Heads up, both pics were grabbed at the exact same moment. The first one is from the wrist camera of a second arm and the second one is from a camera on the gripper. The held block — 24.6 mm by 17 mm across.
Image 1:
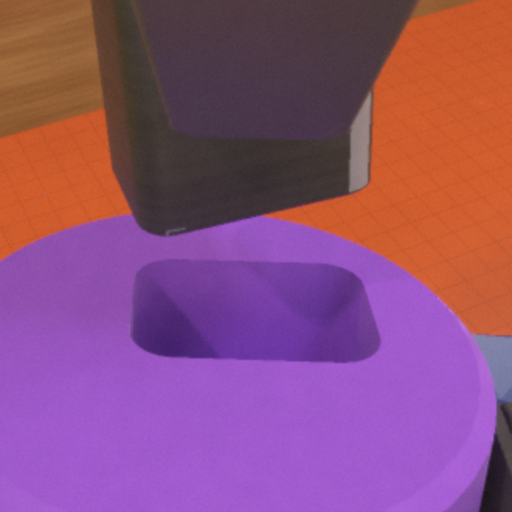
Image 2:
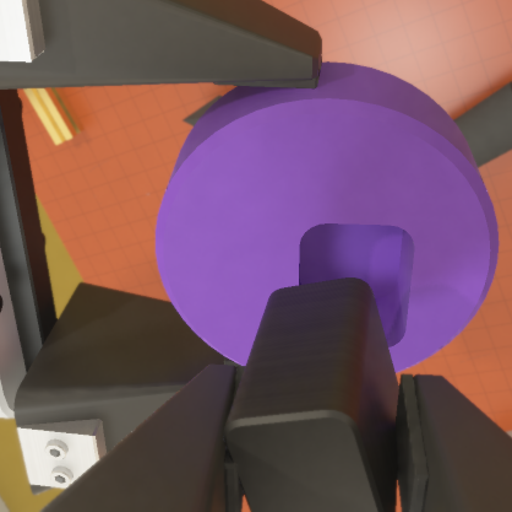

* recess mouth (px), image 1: [251, 306]
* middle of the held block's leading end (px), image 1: [236, 174]
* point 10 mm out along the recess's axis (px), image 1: [255, 231]
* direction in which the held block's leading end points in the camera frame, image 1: [0.09, 0.86, 0.51]
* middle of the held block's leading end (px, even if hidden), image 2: [334, 346]
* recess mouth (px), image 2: [354, 289]
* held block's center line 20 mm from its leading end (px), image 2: [320, 432]
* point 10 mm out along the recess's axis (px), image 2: [356, 324]
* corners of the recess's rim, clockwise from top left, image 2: [299, 222], [417, 226], [403, 350], [297, 345]
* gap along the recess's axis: 19.1 mm
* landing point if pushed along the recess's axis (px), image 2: [332, 276]
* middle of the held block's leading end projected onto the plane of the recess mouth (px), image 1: [229, 325]

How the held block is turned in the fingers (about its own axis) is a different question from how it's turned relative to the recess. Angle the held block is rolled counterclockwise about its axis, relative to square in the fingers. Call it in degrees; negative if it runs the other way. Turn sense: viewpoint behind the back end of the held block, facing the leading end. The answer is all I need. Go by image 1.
17

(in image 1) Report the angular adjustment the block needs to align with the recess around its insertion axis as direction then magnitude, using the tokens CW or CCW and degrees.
CW 17

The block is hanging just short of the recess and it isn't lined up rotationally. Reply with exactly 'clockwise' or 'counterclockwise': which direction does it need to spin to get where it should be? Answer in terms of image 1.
clockwise

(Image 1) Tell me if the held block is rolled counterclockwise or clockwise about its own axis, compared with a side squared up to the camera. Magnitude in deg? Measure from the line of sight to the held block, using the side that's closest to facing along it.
18 deg counterclockwise

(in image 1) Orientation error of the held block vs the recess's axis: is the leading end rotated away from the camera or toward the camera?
away

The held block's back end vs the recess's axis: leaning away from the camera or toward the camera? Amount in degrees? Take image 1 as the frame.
8 deg toward

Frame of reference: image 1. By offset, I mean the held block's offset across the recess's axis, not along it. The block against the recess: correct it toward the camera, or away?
away

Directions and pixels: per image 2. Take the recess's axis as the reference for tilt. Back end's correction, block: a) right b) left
a

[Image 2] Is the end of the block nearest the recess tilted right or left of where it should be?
right
